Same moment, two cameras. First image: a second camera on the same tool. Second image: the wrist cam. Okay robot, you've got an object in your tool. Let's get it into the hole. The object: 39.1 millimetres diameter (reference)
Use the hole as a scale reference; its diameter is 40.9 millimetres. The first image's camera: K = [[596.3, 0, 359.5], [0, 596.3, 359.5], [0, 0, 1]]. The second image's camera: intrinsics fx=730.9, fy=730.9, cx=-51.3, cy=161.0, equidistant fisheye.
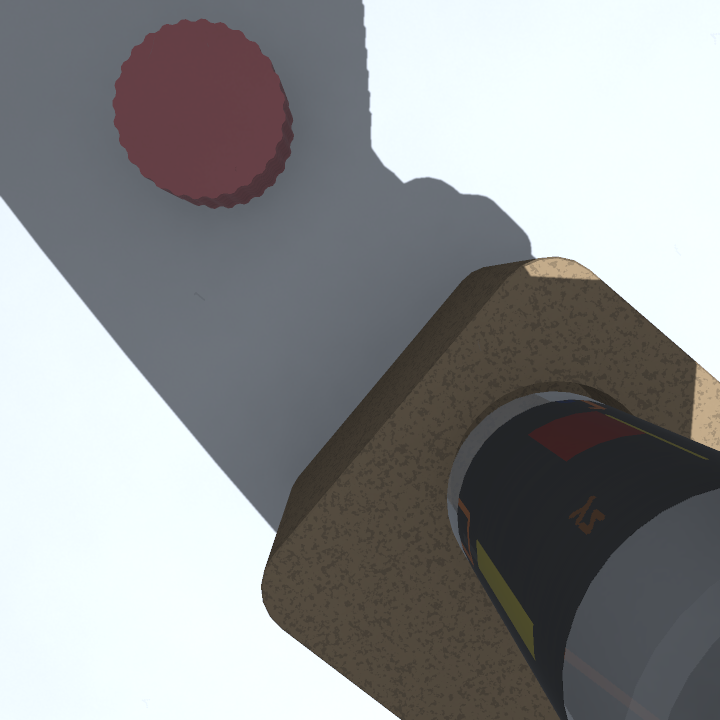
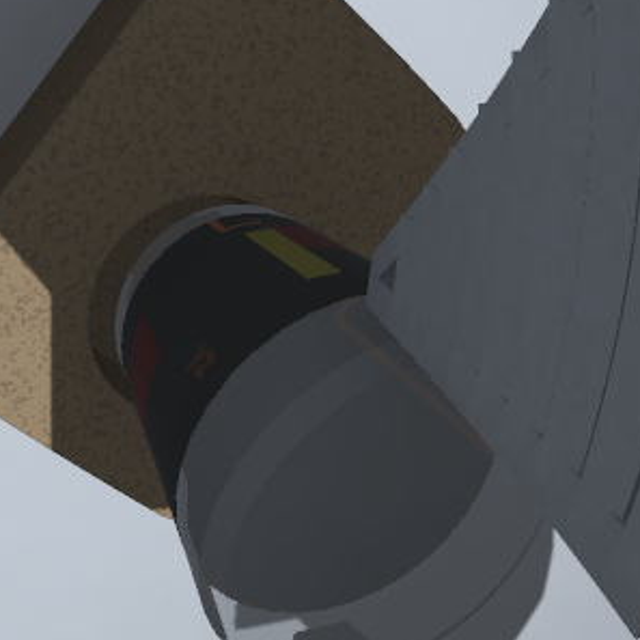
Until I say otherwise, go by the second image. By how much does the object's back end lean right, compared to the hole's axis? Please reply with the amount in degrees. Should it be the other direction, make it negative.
-5.2
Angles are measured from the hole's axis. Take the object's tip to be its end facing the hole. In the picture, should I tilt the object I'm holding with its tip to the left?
Yes
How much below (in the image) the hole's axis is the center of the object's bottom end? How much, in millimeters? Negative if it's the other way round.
-0.2
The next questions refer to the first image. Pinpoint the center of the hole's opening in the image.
(553, 482)
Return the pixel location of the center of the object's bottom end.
(544, 489)
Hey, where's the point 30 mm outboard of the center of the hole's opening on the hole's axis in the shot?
(618, 548)
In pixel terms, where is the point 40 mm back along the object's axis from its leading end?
(669, 599)
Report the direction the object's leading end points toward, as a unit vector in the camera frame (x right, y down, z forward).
[-0.09, -0.13, 0.99]
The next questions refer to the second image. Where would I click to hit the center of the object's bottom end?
(226, 316)
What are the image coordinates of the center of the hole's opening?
(202, 311)
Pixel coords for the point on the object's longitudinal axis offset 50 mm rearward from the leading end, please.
(345, 459)
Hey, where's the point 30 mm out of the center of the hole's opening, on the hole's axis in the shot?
(272, 379)
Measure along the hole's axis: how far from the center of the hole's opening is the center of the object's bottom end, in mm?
3.9 mm
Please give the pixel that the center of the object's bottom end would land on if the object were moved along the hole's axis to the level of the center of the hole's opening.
(218, 309)
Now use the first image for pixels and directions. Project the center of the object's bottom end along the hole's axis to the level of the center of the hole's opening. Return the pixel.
(538, 482)
